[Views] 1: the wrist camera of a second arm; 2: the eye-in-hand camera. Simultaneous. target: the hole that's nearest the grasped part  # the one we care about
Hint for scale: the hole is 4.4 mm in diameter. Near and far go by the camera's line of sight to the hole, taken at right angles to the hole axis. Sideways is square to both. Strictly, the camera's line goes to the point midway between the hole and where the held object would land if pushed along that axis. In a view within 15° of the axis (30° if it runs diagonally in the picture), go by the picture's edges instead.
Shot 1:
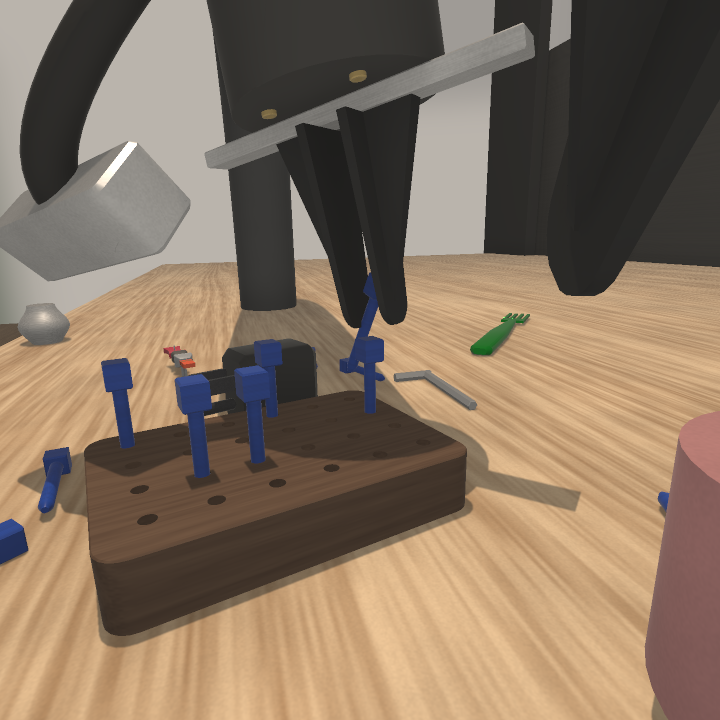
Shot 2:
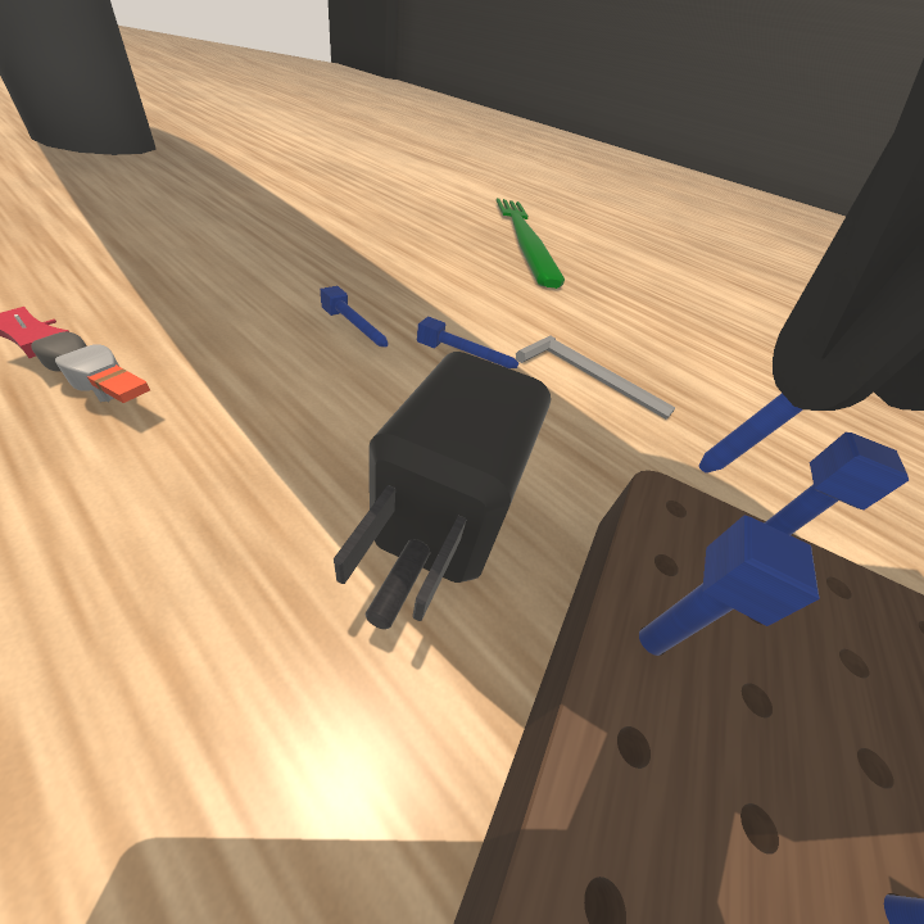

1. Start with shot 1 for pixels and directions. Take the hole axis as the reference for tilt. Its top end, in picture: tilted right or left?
right
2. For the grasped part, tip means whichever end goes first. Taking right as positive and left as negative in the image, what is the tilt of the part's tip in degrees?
-19°
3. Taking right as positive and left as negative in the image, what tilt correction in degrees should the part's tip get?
19°
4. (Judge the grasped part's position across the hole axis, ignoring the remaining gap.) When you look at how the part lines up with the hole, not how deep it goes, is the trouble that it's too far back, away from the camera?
Yes
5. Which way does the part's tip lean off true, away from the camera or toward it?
Away
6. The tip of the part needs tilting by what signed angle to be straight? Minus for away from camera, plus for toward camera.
+7°
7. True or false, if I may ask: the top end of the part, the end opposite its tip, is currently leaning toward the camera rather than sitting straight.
True
